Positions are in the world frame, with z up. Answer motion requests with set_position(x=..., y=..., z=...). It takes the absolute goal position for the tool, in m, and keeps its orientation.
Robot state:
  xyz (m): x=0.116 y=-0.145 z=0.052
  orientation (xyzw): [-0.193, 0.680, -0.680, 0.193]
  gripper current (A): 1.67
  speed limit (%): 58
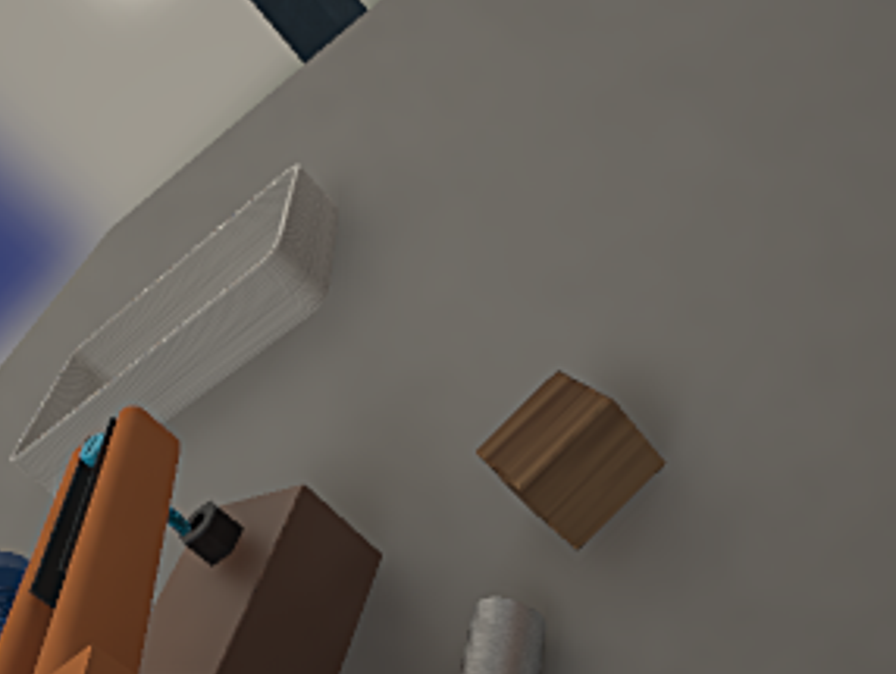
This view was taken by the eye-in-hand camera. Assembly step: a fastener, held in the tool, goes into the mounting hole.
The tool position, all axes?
x=0.116 y=-0.145 z=0.052
